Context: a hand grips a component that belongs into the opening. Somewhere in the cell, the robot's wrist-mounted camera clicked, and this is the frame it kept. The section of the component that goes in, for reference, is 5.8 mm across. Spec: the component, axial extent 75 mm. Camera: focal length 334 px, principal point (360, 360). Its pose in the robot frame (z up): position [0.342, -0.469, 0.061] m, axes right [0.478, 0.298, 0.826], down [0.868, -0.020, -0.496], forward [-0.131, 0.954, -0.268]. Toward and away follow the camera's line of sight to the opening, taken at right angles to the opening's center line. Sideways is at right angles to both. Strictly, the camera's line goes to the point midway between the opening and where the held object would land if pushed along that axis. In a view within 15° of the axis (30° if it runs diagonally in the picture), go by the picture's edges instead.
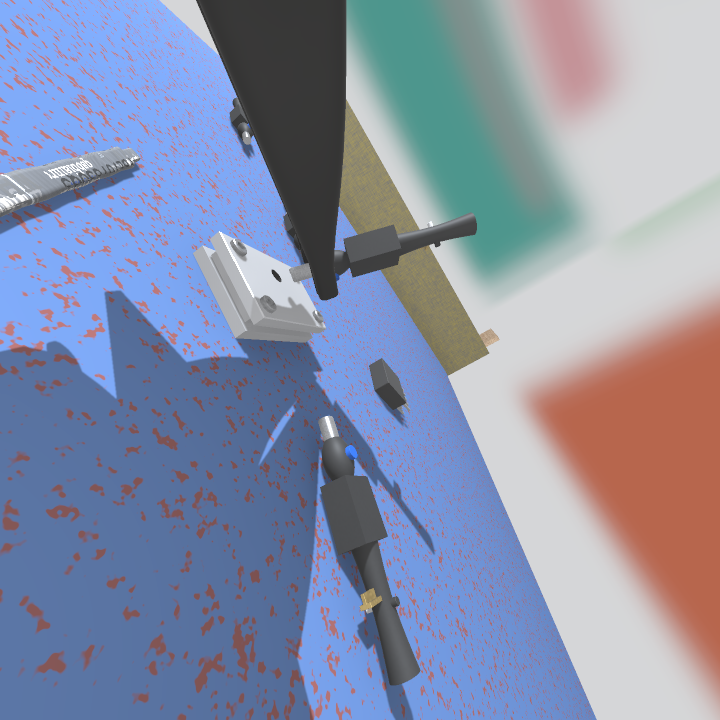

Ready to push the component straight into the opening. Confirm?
Not yet. Tilt the component's back end 19 degrees up in the image and 10 degrees towards the camera, pivoting on its tip. Move the component 3.5 mm up in the image and 2.9 mm away from the camera. Then push it straight in.

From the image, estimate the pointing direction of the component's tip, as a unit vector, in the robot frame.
[-0.22, -0.29, -0.93]

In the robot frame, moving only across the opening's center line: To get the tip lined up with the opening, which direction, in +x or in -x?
-x

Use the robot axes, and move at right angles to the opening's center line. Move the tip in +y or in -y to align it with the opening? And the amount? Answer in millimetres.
+y, 1.0 mm

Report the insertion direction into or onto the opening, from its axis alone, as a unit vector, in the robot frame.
[0.00, 0.00, -1.00]

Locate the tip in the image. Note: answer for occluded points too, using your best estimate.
(292, 275)

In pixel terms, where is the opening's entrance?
(276, 275)

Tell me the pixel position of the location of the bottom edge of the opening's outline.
(281, 282)

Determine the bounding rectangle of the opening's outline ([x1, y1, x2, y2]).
[271, 269, 281, 282]

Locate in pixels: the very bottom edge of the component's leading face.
(294, 282)

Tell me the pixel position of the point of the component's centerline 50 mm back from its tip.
(411, 241)

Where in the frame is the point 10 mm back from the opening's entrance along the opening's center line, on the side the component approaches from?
(295, 261)

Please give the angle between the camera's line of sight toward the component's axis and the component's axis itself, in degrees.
83 degrees

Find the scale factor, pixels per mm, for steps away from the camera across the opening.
0.8

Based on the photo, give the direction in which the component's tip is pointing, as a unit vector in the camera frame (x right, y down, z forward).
[-0.96, 0.27, 0.00]

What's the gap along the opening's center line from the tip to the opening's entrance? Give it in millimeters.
6.4 mm

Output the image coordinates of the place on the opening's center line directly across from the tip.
(288, 266)

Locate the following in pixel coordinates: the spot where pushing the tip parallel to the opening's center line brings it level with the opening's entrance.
(280, 284)
